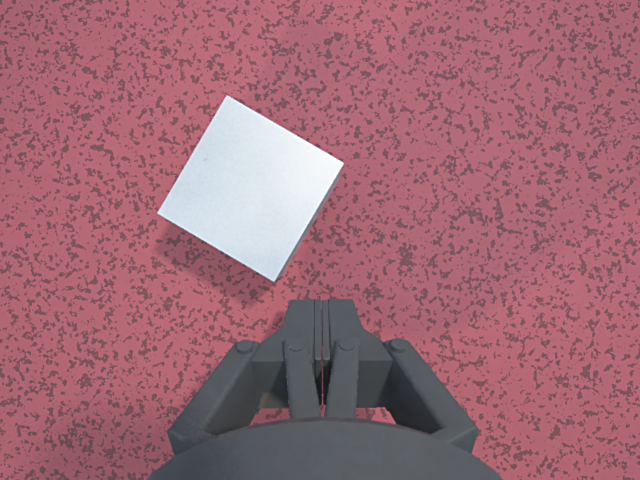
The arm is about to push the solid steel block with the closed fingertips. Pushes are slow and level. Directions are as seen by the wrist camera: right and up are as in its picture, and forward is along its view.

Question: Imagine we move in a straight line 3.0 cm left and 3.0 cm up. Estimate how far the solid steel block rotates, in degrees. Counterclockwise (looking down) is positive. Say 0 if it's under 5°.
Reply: -37

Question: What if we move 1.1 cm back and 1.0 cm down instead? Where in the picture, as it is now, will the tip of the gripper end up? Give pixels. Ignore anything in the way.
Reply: [321, 358]

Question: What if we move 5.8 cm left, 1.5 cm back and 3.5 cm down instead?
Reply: [141, 439]

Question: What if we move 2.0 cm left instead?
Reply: [265, 321]
